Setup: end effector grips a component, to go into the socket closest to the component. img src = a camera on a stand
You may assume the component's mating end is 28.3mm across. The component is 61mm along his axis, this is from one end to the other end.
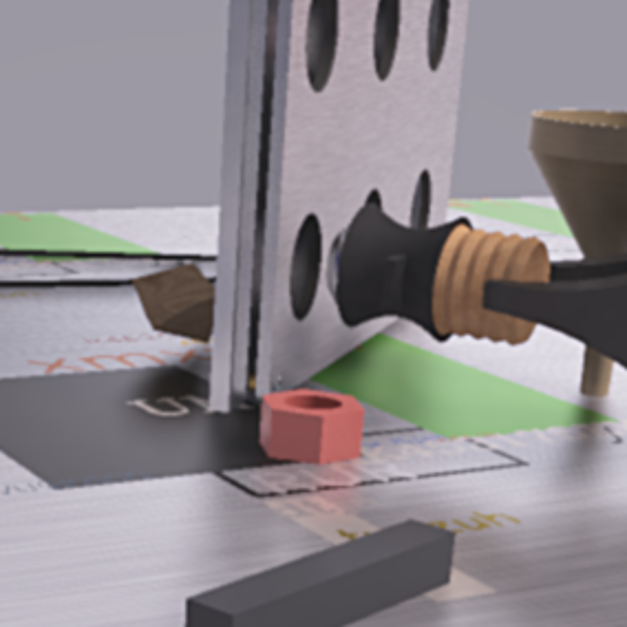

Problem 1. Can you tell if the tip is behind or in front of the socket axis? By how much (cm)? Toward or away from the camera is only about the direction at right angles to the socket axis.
Can't tell exactly from this view: somewhere between 0.50 cm in front and 0.60 cm behind. A closer look or another angle would help.

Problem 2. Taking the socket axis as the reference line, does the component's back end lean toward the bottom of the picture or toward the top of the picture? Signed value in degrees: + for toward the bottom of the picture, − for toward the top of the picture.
+3

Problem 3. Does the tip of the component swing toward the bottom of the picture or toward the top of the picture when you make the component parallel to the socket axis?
Down

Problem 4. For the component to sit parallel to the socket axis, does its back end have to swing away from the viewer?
Yes
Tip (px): x=339, y=262
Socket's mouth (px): x=306, y=267
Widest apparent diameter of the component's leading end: 64 px
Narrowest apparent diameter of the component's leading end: 24 px
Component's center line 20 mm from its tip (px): x=400, y=272
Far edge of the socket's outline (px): x=320, y=268
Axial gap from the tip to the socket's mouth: 1.05 cm
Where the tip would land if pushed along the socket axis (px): x=305, y=258
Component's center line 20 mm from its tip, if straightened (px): x=403, y=269
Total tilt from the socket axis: 7 deg
